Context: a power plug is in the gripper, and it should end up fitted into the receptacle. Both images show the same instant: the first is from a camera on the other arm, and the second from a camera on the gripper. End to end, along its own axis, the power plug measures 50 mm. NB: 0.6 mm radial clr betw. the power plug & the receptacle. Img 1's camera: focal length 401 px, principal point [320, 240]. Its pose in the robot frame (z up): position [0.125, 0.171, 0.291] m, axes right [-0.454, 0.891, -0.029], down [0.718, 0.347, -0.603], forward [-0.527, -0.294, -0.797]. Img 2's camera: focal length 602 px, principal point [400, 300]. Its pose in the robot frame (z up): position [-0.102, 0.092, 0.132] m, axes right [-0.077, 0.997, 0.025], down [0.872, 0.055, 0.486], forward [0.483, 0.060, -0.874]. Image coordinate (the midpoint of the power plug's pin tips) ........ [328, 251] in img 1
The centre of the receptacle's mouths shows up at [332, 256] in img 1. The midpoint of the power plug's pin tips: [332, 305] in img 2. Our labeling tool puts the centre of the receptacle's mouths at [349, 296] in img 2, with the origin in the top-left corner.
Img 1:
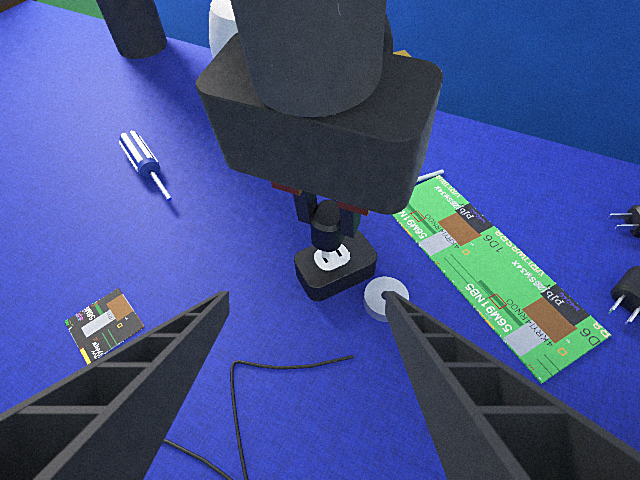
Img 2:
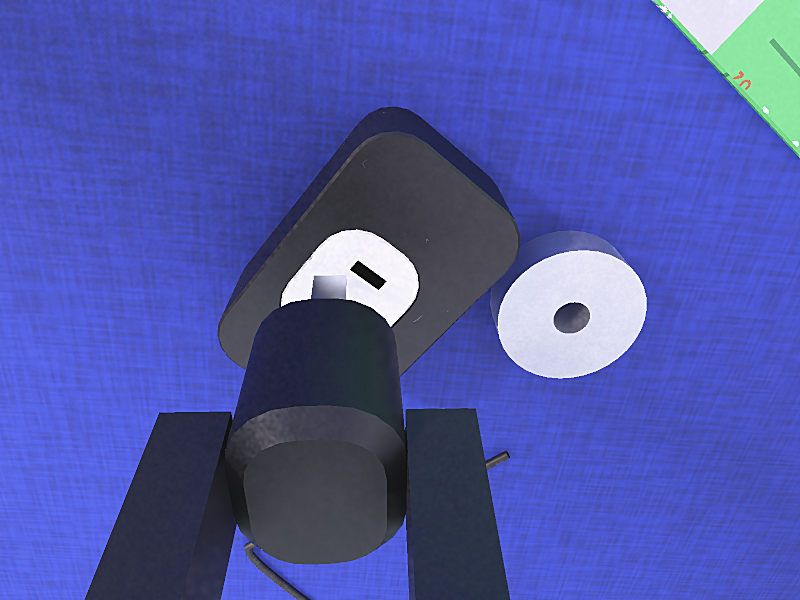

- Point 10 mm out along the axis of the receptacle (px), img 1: [331, 248]
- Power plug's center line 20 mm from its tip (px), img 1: [328, 237]
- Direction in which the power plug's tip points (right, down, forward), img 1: [0.01, 0.57, 0.82]
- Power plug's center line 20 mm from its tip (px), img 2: [327, 366]
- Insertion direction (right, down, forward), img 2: [-0.03, -0.49, 0.87]
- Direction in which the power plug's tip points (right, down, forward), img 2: [-0.06, -0.51, 0.86]
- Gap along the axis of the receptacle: 5 mm
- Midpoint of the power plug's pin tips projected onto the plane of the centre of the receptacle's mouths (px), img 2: [333, 294]
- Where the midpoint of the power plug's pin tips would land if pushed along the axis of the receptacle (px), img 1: [328, 254]

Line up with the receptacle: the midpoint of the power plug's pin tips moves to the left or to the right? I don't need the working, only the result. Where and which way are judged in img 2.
Right

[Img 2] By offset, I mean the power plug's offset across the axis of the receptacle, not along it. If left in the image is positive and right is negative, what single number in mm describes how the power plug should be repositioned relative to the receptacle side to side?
-3 mm

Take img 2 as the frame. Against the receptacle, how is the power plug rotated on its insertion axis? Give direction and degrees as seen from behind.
Anticlockwise 39°

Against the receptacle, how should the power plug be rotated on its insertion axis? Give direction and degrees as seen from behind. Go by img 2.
Clockwise 39°

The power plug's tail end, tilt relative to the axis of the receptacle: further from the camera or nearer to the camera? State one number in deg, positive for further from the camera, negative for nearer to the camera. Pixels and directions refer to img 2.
1

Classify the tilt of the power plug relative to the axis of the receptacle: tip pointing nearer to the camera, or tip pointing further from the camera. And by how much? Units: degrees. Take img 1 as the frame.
Further, 2°

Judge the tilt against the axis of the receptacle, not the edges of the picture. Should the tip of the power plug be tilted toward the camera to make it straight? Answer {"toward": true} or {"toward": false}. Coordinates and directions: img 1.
{"toward": true}

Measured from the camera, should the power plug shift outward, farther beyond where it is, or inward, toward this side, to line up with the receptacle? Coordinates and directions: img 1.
Inward

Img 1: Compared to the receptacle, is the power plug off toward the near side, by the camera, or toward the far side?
Toward the far side, 2 mm.

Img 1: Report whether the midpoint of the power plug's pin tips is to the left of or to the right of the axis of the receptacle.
Left

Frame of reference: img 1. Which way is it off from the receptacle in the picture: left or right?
Left
